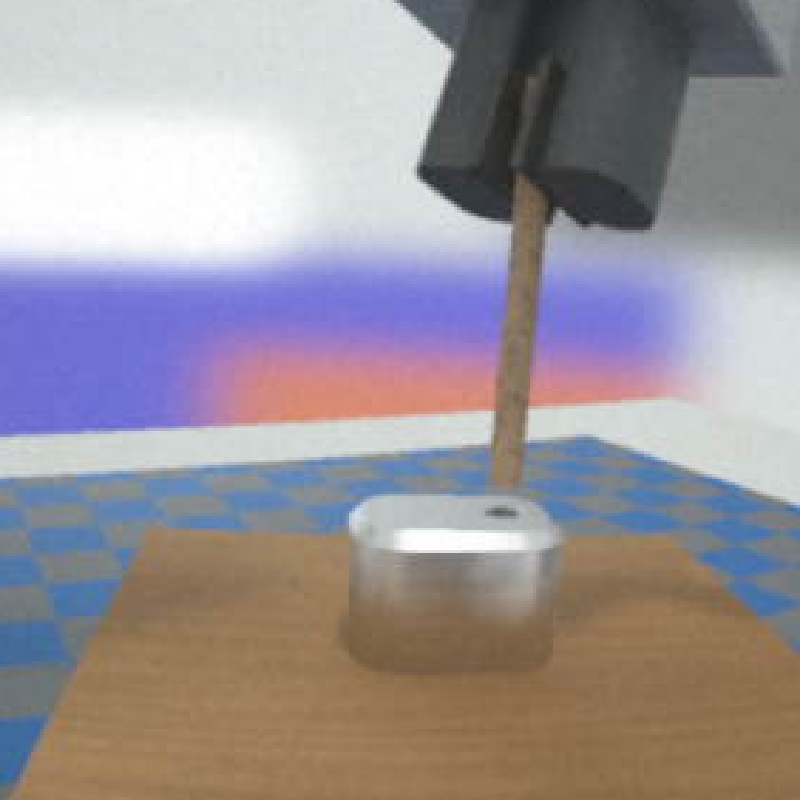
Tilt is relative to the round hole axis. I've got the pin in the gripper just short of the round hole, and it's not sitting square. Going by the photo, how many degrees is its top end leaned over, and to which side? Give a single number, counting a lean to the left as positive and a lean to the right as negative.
-2°
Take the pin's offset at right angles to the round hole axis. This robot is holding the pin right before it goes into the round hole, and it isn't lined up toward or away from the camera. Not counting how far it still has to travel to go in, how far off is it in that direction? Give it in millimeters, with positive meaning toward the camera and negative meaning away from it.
+3.2 mm
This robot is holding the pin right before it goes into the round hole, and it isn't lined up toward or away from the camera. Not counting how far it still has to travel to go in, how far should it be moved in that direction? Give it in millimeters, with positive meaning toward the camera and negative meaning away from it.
-3.2 mm
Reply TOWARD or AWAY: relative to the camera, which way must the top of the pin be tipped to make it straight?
TOWARD
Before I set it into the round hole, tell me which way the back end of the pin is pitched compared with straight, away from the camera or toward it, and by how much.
Away from the camera by 6°
